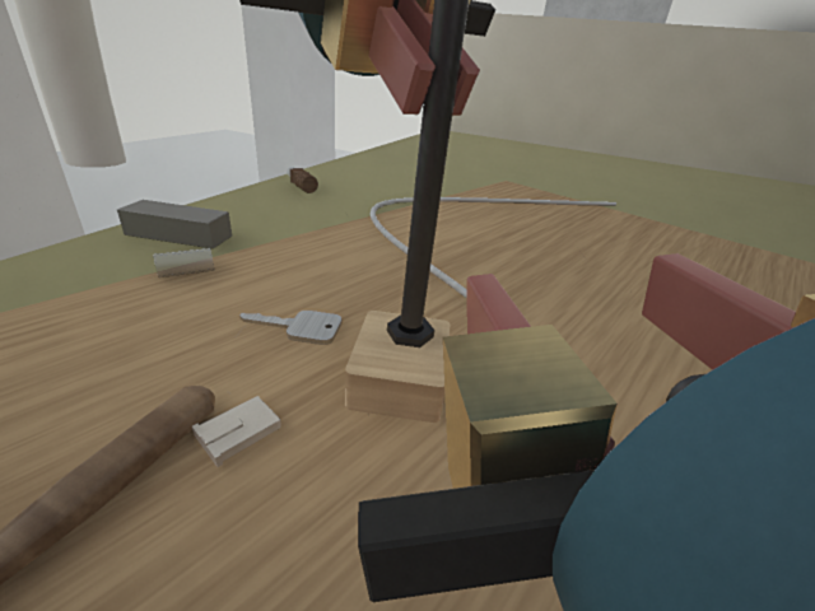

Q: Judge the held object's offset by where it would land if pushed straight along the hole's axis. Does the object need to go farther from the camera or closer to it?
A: Farther from the camera, by 3 mm.

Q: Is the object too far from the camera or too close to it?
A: Too close to the camera, by 3 mm.

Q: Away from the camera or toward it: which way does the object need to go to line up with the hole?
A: away

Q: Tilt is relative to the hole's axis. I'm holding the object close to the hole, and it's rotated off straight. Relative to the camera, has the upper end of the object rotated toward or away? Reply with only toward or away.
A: toward

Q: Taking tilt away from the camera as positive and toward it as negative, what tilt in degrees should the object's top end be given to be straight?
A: +2.2°
